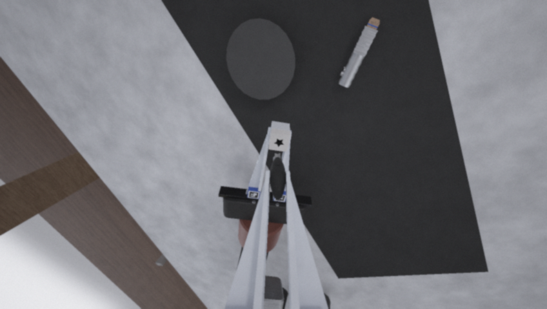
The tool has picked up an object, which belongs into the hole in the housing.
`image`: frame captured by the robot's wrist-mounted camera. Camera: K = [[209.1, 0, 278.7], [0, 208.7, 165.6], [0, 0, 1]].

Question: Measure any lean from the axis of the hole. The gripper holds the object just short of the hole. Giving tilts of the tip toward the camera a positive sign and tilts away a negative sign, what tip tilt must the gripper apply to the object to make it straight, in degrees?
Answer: +4.9°
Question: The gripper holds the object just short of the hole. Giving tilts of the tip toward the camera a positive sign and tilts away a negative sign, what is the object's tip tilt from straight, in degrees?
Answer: -4.9°
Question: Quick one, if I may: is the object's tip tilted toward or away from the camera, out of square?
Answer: Away
